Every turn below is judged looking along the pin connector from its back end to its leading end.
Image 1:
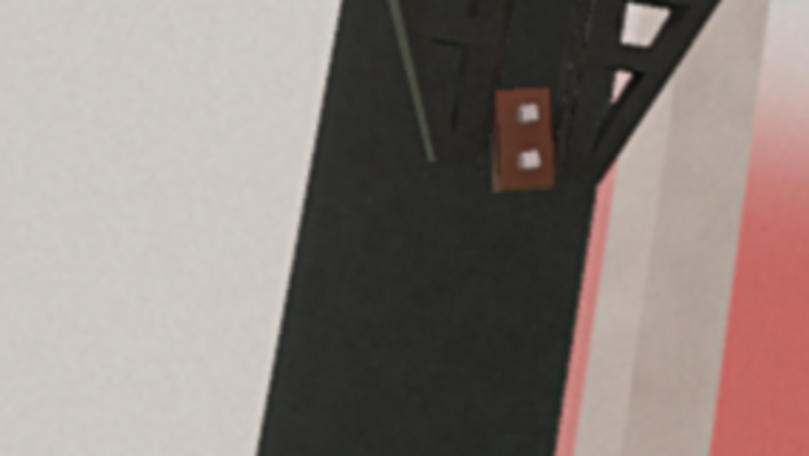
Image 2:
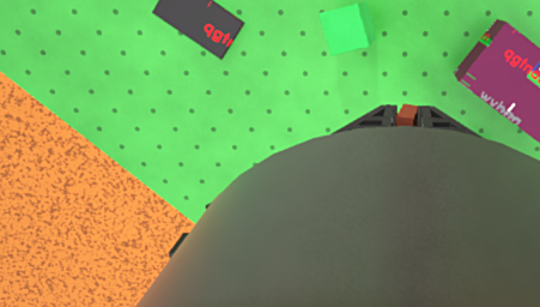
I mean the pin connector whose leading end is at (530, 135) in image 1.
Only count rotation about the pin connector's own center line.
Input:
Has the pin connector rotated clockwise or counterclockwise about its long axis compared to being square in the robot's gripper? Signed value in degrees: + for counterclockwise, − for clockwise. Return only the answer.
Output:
-11
